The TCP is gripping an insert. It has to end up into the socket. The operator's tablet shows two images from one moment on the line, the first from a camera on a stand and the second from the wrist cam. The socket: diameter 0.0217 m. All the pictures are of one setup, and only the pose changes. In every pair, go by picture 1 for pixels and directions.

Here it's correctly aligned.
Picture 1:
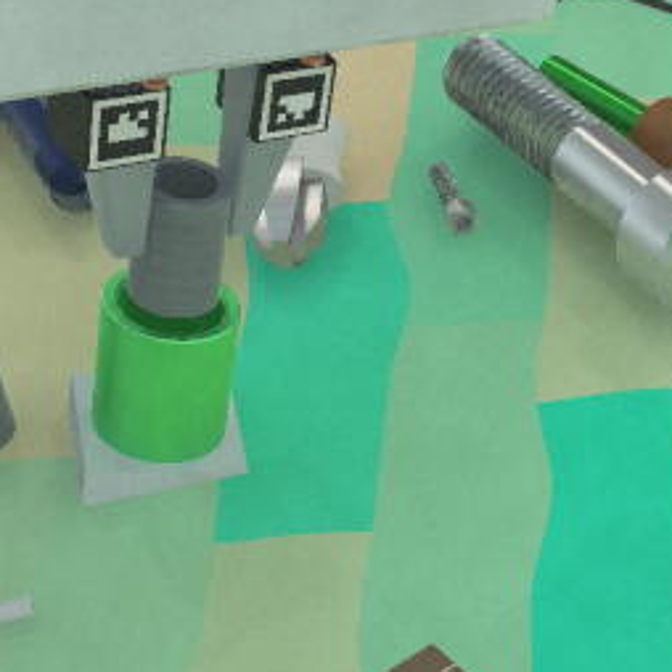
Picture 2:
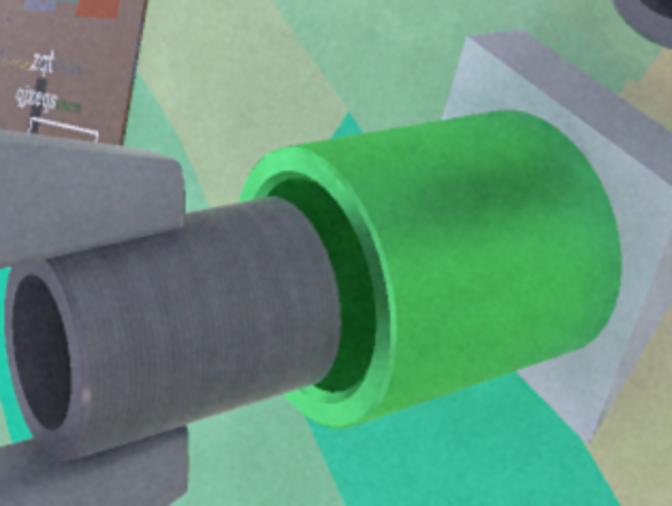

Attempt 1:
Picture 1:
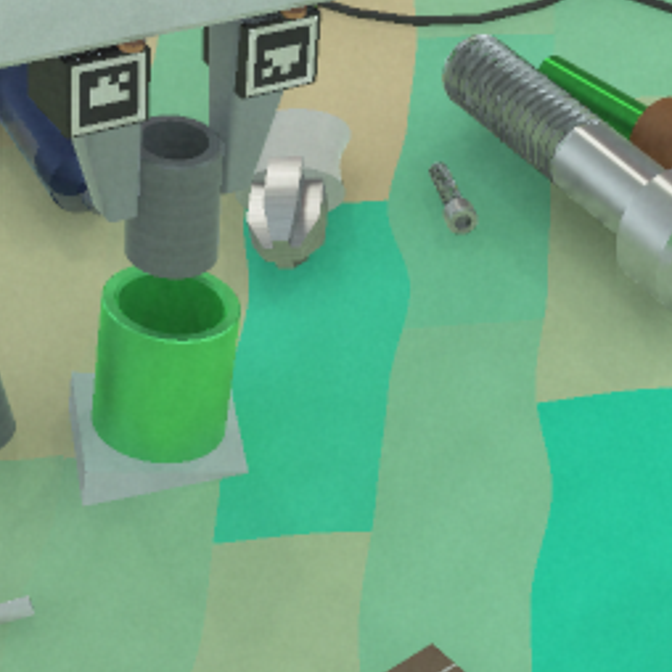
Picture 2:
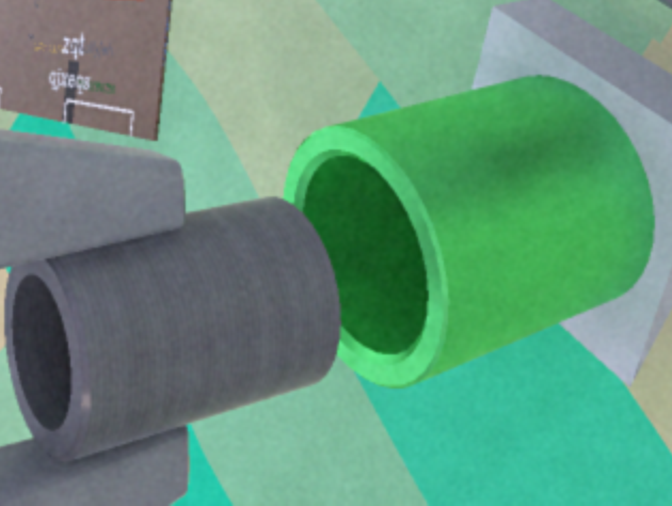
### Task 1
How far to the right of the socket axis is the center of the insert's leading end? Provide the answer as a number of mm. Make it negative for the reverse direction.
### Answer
-1

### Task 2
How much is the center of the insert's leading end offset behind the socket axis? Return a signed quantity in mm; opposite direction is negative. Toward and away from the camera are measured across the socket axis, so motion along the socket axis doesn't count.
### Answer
2

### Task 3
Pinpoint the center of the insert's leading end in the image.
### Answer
(171, 250)

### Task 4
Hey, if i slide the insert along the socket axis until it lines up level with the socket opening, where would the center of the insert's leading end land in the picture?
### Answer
(166, 294)

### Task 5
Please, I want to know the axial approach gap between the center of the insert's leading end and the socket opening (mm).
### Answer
11 mm

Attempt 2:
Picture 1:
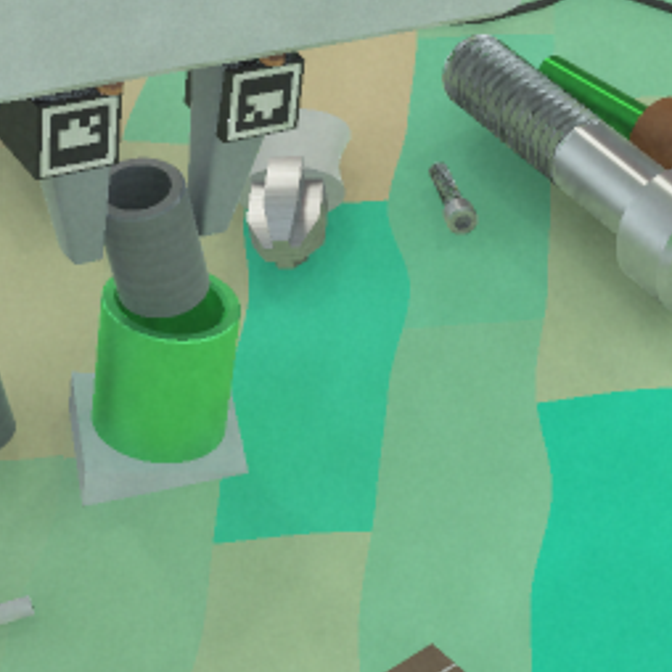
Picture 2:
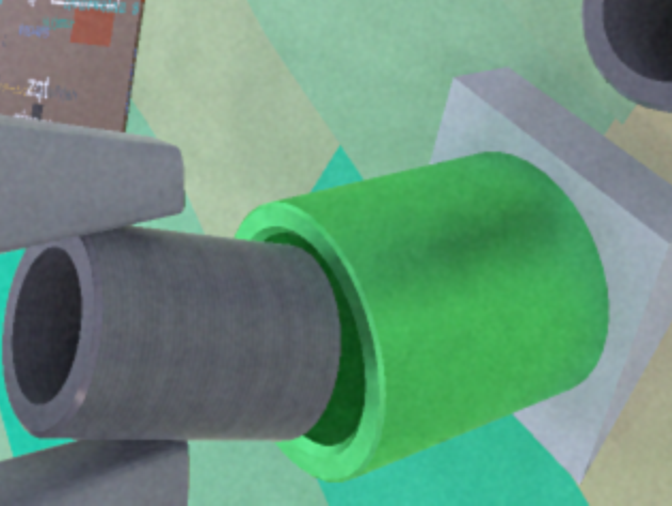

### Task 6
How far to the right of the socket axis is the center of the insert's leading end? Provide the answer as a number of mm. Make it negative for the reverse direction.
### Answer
-2

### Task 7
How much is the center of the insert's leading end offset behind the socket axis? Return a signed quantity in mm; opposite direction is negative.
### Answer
1

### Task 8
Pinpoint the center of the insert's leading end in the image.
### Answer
(163, 285)

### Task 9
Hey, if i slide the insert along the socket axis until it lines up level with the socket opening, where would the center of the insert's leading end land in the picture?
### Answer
(162, 297)

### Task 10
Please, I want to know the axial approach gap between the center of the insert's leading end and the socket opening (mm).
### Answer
3 mm

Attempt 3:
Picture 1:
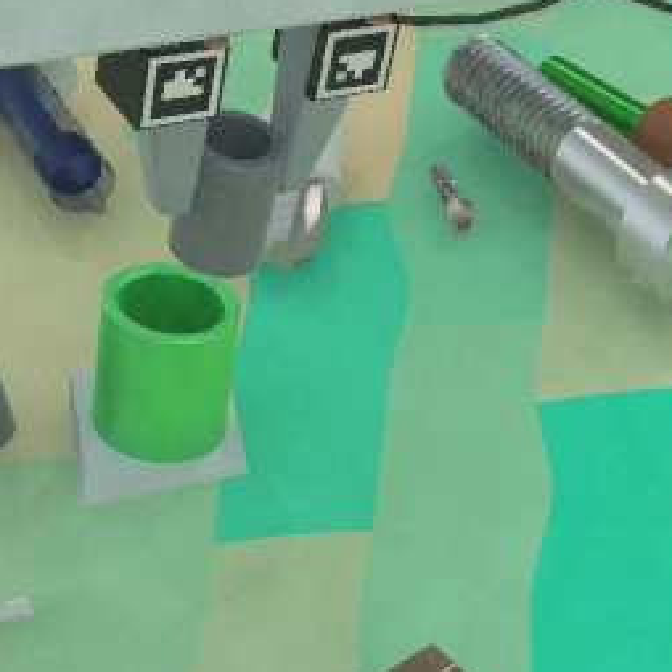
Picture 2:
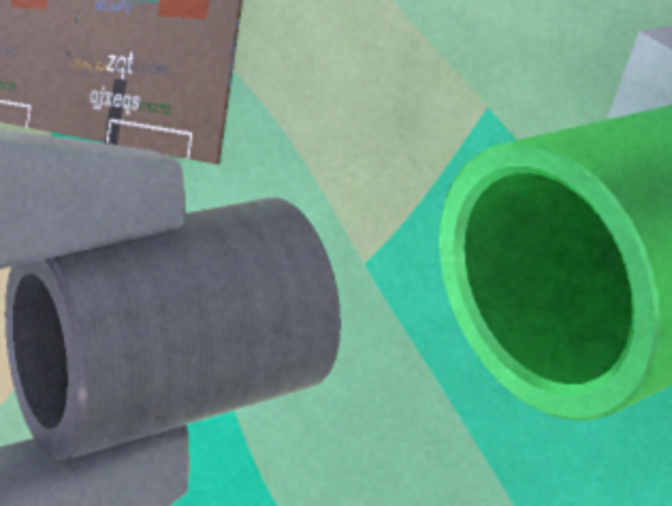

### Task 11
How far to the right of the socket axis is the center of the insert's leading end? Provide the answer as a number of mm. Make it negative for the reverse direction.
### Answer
7

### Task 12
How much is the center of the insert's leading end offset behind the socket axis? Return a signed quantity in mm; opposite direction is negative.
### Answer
-12

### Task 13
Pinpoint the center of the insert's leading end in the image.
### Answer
(216, 246)

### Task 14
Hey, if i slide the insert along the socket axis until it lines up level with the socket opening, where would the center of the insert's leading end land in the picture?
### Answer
(205, 338)

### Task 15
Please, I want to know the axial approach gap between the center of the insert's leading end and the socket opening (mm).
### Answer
23 mm

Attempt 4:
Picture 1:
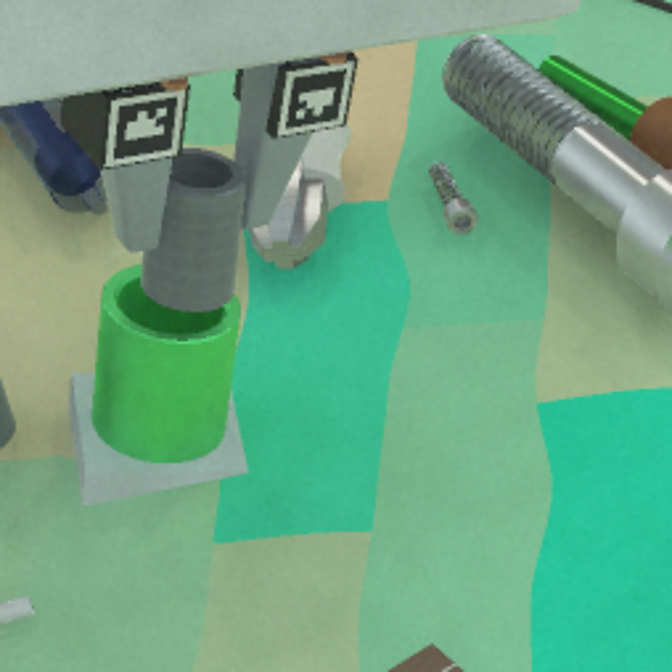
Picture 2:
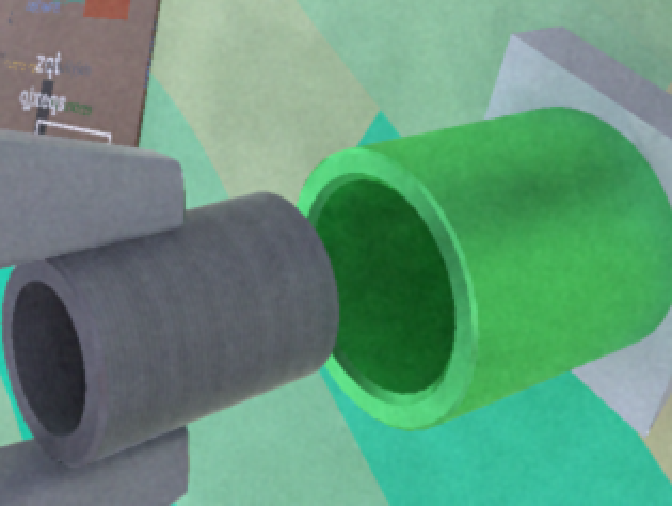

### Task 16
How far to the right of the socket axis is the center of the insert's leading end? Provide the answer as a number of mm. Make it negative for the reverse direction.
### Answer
3

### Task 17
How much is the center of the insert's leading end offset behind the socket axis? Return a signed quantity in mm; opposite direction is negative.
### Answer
-5

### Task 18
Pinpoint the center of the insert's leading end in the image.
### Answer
(188, 286)

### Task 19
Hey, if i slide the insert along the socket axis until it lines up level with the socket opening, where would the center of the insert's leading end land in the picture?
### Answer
(184, 317)

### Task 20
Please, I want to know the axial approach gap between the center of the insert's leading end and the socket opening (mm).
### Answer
8 mm

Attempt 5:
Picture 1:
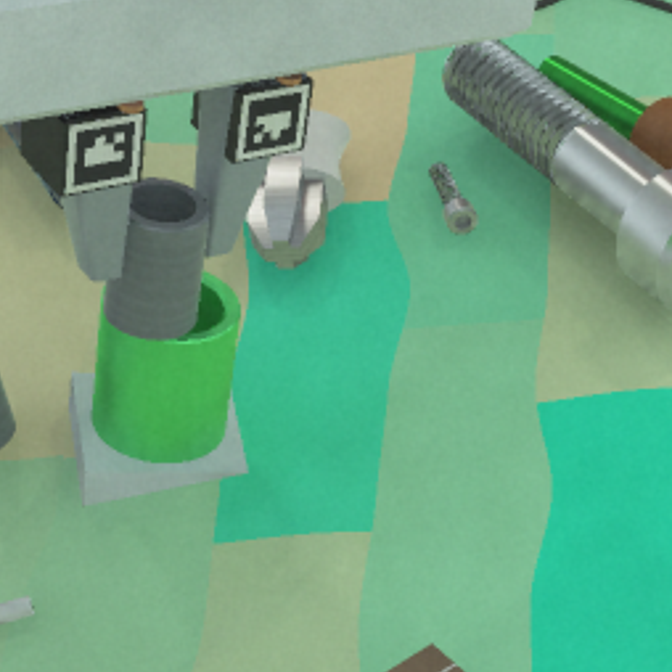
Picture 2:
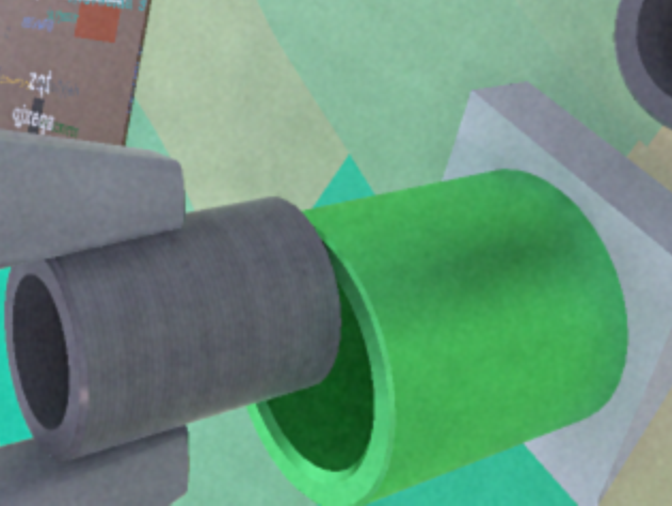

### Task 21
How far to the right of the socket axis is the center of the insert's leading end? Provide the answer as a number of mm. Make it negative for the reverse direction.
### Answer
-4

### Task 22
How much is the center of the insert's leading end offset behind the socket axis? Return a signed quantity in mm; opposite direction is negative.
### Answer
-5

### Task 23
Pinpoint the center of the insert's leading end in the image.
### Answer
(150, 312)

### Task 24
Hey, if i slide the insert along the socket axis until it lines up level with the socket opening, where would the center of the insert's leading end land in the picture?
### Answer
(150, 313)

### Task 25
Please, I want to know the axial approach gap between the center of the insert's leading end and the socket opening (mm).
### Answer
0 mm
